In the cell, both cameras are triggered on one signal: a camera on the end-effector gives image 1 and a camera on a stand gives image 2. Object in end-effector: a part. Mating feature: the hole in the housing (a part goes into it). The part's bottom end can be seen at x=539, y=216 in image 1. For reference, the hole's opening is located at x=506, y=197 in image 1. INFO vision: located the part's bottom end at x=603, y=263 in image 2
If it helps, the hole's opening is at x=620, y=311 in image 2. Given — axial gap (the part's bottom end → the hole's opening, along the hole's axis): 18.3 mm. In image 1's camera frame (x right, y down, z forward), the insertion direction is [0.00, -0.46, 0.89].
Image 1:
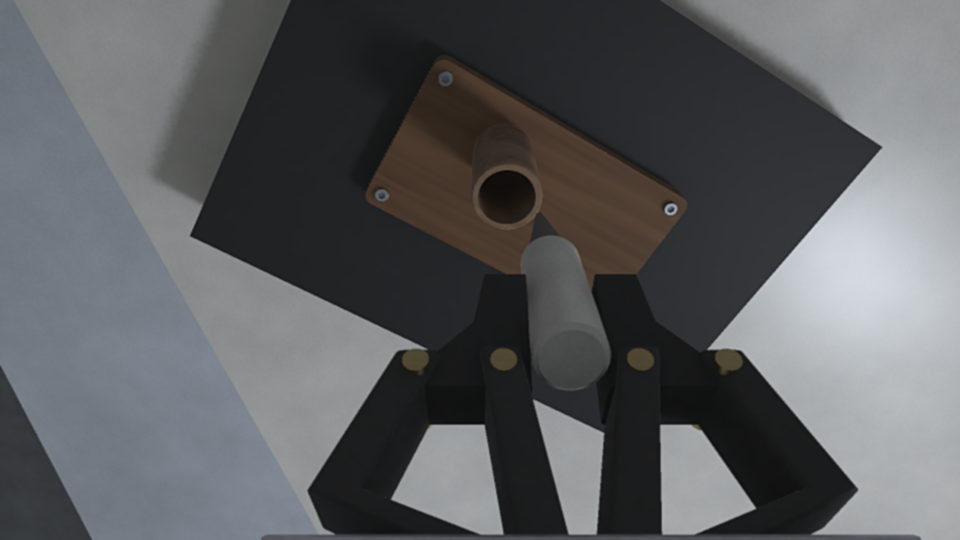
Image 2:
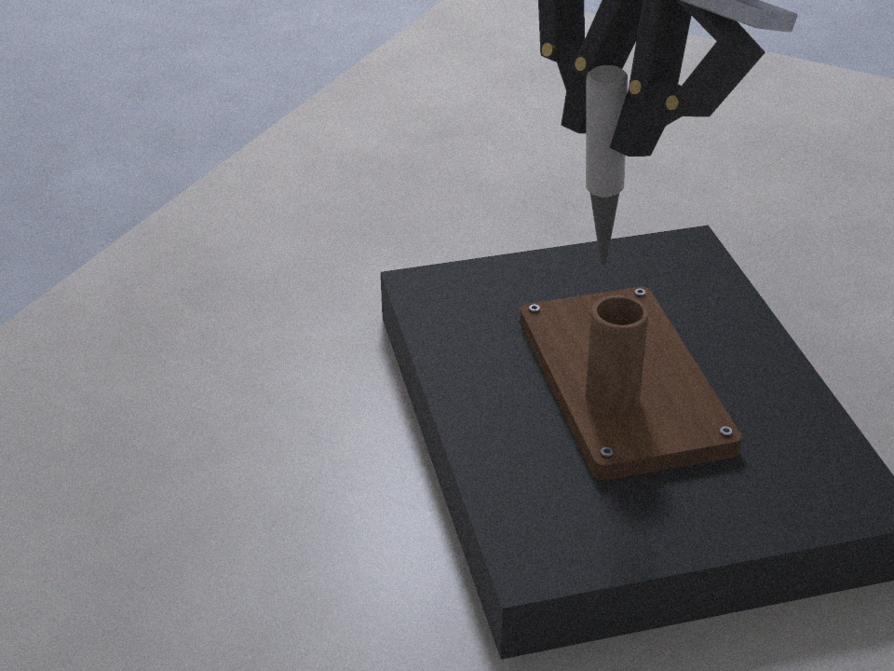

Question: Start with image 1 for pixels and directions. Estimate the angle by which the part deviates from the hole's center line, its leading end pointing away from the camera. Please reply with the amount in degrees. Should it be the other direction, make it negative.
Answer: 5
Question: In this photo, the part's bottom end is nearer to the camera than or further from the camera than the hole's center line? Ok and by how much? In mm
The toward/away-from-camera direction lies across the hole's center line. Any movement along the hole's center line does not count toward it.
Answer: 0.5 mm nearer
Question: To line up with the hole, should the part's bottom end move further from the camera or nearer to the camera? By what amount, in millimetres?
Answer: 0.5 mm further
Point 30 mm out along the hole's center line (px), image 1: x=510, y=240
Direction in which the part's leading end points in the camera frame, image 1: [0.01, -0.38, 0.92]
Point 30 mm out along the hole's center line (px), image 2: x=626, y=242
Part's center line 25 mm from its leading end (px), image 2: x=604, y=206
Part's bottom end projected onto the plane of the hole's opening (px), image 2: x=600, y=303
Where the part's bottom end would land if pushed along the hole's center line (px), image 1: x=534, y=191
